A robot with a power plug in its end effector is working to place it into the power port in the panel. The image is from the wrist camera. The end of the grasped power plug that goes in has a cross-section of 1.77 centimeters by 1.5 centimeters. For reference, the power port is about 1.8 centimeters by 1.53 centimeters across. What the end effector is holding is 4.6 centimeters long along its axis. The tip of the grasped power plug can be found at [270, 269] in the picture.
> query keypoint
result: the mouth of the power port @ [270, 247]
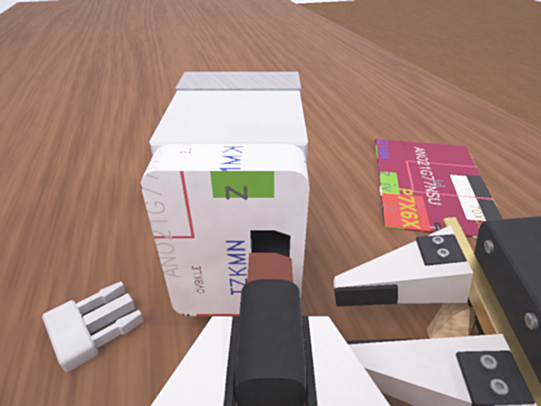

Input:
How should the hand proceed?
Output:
It's lined up and straight, so push it straight in.
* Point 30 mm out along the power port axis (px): [270, 313]
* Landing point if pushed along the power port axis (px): [270, 247]
